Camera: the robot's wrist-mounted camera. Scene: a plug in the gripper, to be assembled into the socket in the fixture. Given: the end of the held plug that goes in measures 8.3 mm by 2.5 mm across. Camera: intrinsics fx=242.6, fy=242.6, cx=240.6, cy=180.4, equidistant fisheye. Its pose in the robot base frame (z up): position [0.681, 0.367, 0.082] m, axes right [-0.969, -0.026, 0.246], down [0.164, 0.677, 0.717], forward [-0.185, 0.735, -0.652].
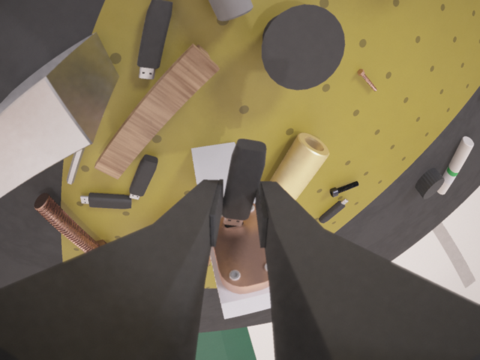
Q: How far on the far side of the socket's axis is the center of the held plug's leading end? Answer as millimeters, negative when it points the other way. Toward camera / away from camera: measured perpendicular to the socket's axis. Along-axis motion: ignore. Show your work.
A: Tip at [232, 223], socket at [234, 224]
Gap along the axis ≈ 0.8 mm
Pushed straight in, it lands at [232, 224]
Its miss has a component of 0.3 px closer to the camera
Scale that way ≈ 1.91 px/mm
Offset = 0.3 / 1.91 = 0.2 mm
Final answer: -0.2
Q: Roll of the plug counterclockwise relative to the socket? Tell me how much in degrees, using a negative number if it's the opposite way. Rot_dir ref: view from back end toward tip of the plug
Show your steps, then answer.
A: Across its tip, its midline runs from [223, 222] to [241, 224]
Matched to the socket, that would run from [223, 224] to [241, 222]
So it's rolled about 15° clockwise
Final answer: -15
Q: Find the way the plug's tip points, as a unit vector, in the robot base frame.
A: [0.18, 0.98, 0.07]
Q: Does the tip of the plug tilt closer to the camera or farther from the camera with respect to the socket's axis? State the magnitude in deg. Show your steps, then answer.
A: If it were straight, the plug would be seen about 33° from end-on
It's seen about 40° from end-on
Its back end leans 40 - 33 = 7° farther from the camera, so its tip points closer to the camera
Final answer: 7 degrees closer
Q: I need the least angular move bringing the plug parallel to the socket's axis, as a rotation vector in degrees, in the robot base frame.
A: [-4, 0, 10]
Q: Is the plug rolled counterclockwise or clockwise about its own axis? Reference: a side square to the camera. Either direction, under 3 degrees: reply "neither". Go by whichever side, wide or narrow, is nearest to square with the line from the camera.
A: Counterclockwise
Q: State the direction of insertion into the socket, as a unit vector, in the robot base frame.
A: [0.00, 1.00, 0.00]
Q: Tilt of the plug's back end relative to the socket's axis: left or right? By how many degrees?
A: 9 degrees right
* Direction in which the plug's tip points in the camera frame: [-0.18, 0.75, 0.64]
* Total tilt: 11 degrees
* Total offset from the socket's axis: 0.6 mm
